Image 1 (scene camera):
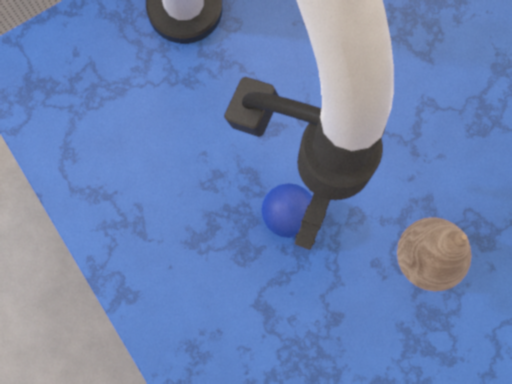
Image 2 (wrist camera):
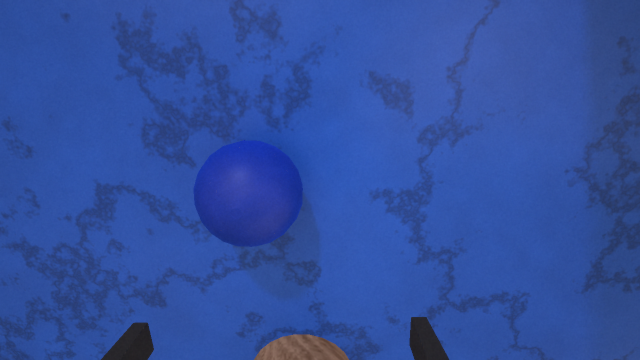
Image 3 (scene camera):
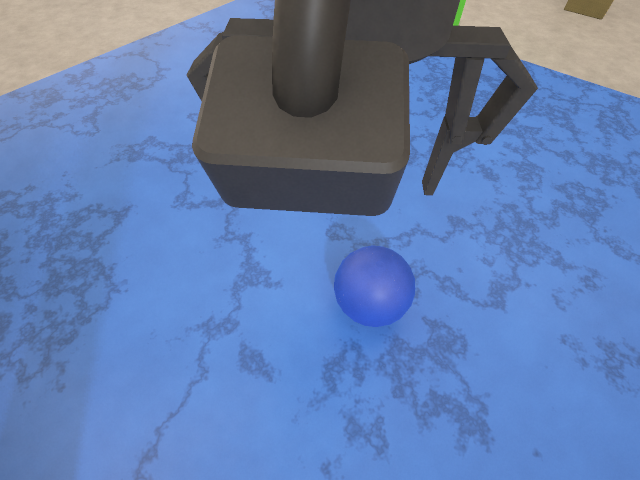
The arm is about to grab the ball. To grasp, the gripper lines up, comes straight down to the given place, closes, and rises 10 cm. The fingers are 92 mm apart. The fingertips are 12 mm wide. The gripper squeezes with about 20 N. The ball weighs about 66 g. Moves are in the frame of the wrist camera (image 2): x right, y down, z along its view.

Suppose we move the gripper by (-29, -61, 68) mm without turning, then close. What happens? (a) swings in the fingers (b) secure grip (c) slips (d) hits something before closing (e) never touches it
b

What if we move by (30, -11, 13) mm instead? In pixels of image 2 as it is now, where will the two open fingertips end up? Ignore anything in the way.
(243, 292) and (476, 287)

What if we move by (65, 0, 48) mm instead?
(328, 288) and (509, 284)

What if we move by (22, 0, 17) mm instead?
(226, 315) and (451, 311)
